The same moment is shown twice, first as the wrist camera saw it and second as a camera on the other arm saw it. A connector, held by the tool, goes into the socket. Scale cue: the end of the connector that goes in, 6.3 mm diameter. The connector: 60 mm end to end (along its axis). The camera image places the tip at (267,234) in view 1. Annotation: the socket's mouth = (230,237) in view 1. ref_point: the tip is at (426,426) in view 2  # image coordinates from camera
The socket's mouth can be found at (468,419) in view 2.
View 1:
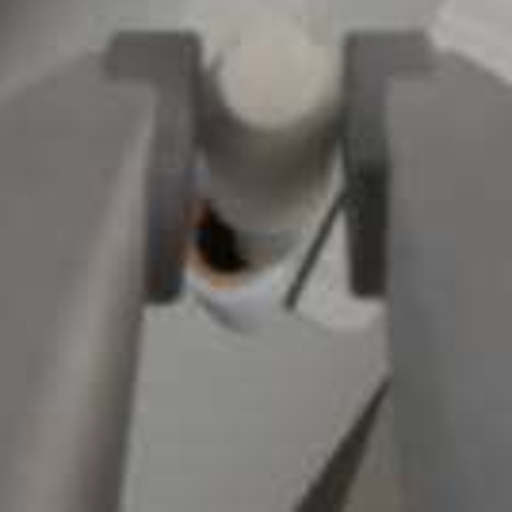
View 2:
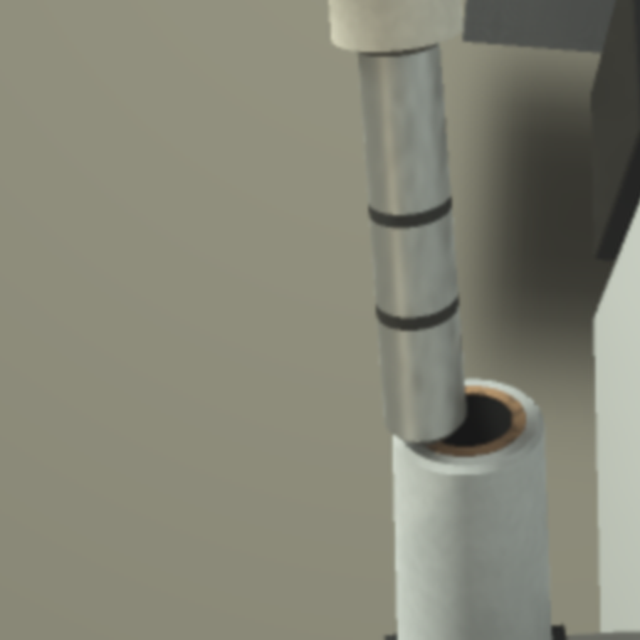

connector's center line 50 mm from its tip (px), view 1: (270,110)
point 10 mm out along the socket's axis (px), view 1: (222,221)
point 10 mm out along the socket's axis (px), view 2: (464,287)
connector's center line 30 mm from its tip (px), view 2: (397,32)
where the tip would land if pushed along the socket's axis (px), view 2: (426,435)
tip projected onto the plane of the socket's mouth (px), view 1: (268,235)
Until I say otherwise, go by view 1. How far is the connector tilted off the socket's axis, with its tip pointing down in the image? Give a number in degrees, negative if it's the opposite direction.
1
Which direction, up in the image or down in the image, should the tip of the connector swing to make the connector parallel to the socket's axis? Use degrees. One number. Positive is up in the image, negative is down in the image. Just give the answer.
1
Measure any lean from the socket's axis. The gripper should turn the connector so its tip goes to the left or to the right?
So the tip goes to the right.
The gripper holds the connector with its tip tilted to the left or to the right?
The tip is tilted to the left.
